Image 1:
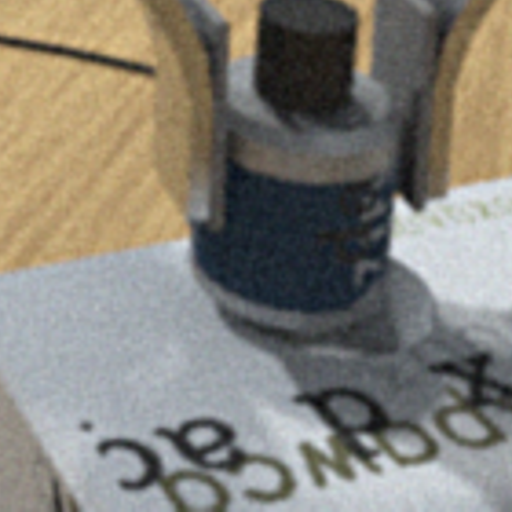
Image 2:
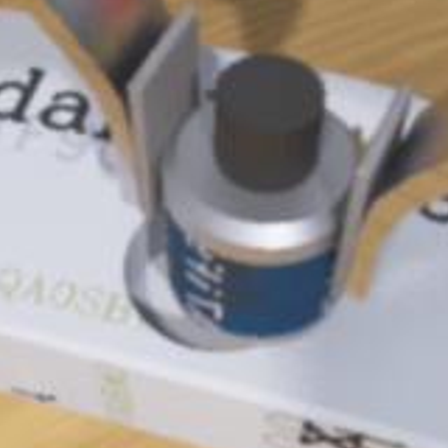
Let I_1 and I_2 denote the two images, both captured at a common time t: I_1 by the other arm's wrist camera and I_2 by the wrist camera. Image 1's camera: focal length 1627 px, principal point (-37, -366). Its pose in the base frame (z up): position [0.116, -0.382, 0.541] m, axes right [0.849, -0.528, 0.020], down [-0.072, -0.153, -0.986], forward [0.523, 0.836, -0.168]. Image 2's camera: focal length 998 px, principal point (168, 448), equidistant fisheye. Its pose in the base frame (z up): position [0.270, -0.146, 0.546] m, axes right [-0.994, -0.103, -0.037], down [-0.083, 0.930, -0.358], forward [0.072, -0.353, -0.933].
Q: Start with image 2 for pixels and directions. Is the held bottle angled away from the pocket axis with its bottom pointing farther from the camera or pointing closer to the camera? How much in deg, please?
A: 2° closer
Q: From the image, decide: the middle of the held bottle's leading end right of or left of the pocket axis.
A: Right
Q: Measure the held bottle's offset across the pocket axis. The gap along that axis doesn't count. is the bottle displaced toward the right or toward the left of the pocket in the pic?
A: toward the right
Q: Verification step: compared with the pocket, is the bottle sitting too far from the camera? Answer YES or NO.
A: NO
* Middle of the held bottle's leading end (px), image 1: (285, 282)
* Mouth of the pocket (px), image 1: (326, 291)
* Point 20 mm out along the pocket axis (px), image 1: (334, 161)
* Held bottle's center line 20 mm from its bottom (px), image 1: (296, 154)
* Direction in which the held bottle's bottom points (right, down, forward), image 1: [-0.04, 0.98, 0.20]
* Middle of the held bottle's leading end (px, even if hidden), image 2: (255, 275)
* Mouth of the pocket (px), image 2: (219, 266)
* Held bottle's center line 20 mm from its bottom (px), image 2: (262, 197)
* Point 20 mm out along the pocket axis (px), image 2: (220, 194)
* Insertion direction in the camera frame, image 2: [0.04, 0.36, 0.93]
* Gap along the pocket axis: 2 mm
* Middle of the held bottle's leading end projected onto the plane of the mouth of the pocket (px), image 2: (255, 281)
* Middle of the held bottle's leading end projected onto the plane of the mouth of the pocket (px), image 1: (284, 295)
